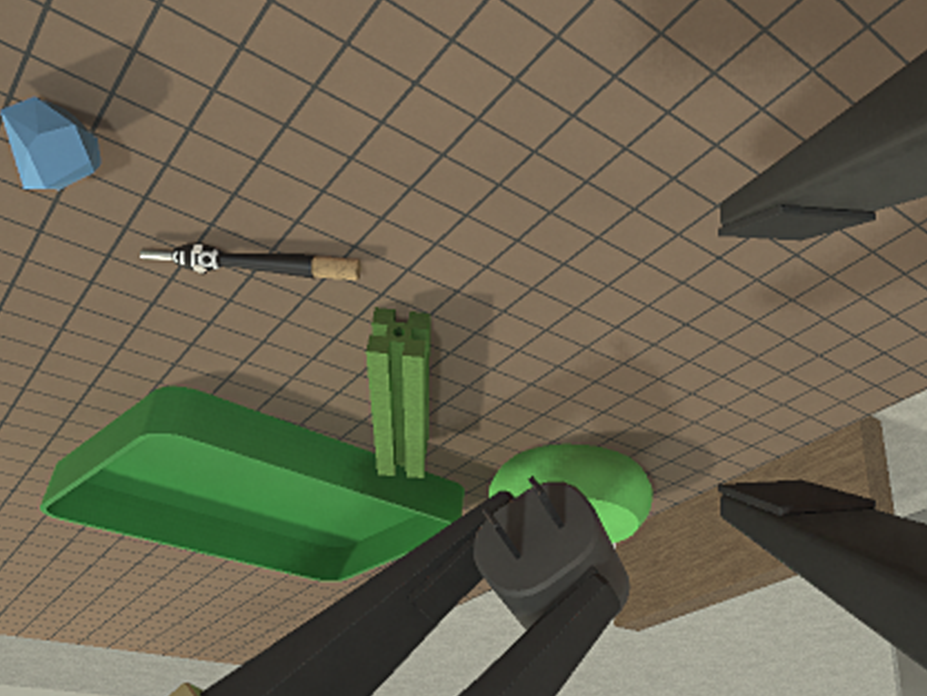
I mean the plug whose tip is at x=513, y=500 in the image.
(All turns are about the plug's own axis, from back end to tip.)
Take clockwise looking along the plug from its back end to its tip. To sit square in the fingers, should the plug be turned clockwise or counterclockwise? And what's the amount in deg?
9 degrees clockwise
